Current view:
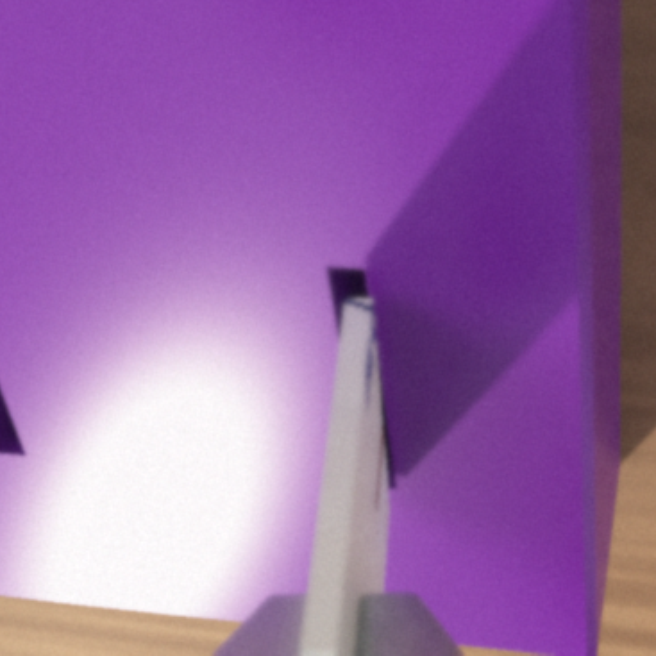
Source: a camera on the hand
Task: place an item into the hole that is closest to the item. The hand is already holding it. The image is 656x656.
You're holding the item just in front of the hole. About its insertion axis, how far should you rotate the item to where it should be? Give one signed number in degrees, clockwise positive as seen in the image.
-3°
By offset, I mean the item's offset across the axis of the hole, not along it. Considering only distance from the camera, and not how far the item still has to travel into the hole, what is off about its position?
It is too far from the camera
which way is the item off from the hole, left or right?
right
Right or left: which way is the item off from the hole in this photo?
It's off to the right.
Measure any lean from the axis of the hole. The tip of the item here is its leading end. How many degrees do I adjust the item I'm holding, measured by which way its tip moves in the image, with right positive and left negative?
9°
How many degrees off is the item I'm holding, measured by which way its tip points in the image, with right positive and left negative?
-9°
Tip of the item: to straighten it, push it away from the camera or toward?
Toward
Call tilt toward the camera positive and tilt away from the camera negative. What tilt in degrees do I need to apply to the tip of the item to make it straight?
+3°
